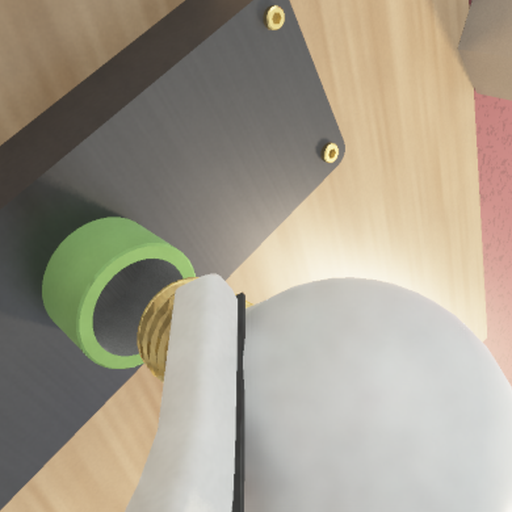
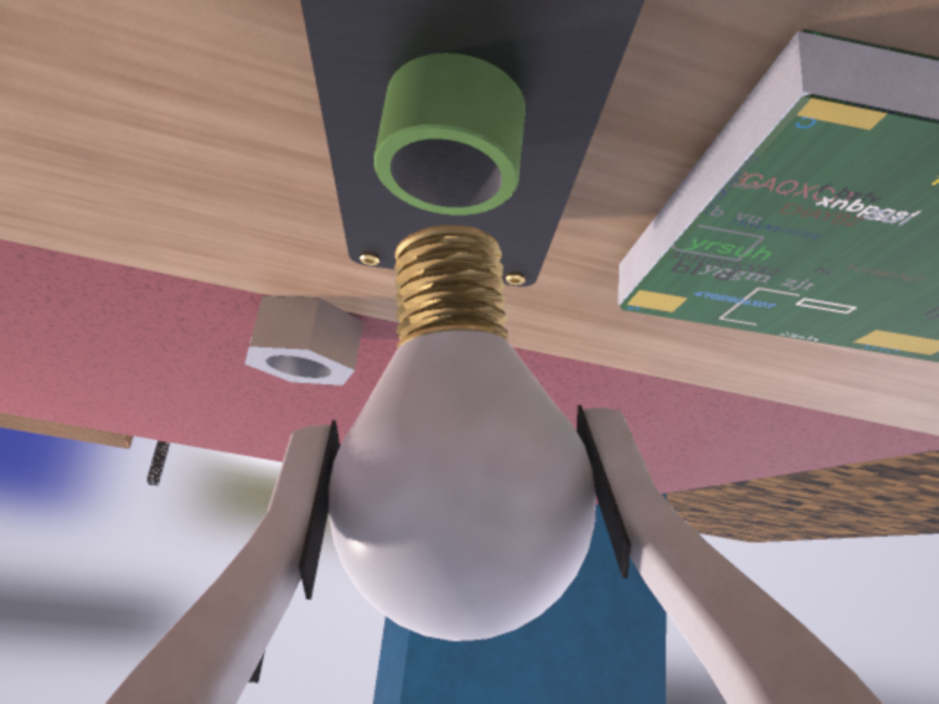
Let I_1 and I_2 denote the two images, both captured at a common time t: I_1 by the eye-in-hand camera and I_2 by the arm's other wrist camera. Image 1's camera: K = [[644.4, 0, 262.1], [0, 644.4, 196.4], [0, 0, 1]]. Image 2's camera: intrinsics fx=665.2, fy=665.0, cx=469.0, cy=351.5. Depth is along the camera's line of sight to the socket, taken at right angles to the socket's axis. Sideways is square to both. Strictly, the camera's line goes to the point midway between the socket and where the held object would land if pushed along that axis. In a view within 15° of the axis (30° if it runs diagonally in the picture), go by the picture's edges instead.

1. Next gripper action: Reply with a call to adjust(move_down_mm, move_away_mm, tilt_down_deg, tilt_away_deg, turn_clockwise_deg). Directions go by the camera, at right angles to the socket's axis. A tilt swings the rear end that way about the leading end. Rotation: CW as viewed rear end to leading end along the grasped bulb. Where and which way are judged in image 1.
adjust(1.9, 1.6, 2, 10, 0)
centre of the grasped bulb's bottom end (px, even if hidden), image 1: (184, 327)
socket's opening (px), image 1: (141, 307)
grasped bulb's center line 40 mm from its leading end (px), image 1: (361, 451)
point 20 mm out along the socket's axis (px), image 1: (209, 363)
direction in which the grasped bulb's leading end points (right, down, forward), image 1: [-0.57, -0.17, 0.80]
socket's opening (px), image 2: (445, 175)
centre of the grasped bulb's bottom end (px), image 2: (447, 250)
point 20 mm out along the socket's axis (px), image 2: (429, 286)
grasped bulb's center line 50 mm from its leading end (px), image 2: (467, 587)
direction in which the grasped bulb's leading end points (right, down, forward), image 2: [-0.06, -0.94, 0.34]
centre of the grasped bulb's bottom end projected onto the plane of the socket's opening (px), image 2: (456, 183)
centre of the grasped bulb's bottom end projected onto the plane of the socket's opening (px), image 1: (142, 294)
